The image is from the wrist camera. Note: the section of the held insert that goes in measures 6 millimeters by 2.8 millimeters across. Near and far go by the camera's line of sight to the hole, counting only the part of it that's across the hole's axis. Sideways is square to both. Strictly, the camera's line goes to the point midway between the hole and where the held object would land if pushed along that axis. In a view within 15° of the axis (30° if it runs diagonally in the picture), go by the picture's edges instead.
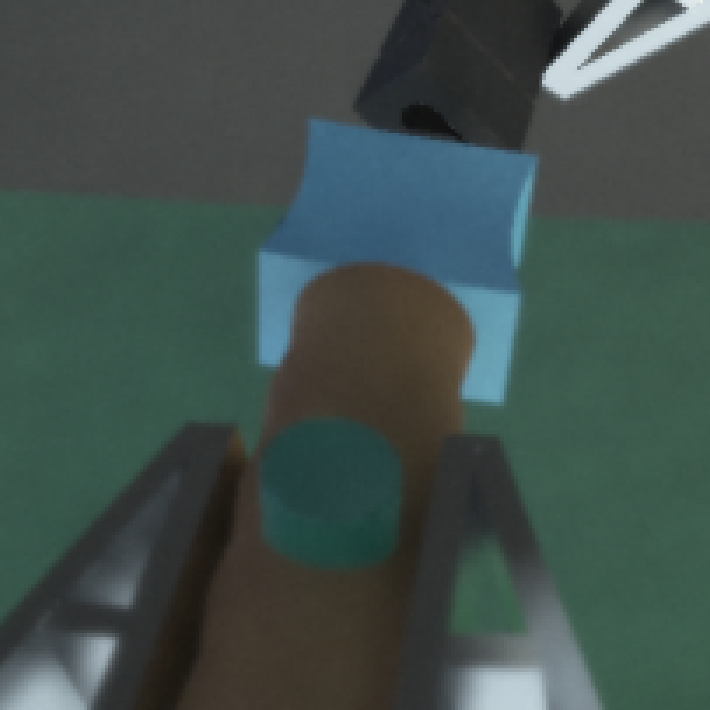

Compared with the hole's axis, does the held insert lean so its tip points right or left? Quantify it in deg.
4° left

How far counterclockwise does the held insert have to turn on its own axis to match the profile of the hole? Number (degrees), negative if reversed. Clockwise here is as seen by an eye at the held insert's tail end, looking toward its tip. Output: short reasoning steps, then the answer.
Across its tip, its midline runs from [392, 139] to [464, 151]
Matched to the hole, that would run from [403, 121] to [452, 168]
So it's rolled about 41° counterclockwise
Final answer: -41

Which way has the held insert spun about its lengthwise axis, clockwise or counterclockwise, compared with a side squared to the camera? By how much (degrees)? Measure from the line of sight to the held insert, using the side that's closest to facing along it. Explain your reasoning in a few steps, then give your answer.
Across its tip, its midline runs from [392, 139] to [464, 151]
Square to the camera, that would run from [393, 136] to [463, 154]
So it's rolled about 6° counterclockwise
Final answer: 6° counterclockwise

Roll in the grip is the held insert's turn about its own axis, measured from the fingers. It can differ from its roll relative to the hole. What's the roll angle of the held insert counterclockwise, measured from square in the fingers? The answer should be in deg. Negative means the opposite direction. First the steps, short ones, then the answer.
Across its tip, its midline runs from [392, 139] to [464, 151]
Square in the fingers, that would run from [392, 145] to [464, 145]
So it's rolled about 11° clockwise
Final answer: -11

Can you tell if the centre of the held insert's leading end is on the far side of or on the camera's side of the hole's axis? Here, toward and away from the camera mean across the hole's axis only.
camera's side

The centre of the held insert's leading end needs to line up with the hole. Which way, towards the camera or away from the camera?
away

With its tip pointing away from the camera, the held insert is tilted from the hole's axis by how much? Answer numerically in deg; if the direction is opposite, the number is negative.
+7

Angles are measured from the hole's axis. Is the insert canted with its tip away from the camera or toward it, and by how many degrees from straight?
Tip away from the camera, 7°
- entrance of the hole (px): [433, 135]
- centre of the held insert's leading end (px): [428, 145]
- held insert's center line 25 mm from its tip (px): [377, 358]
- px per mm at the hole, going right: 11.9
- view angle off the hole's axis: 42°
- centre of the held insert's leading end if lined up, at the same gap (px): [424, 160]
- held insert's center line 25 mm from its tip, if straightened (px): [339, 377]
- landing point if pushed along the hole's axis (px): [437, 121]
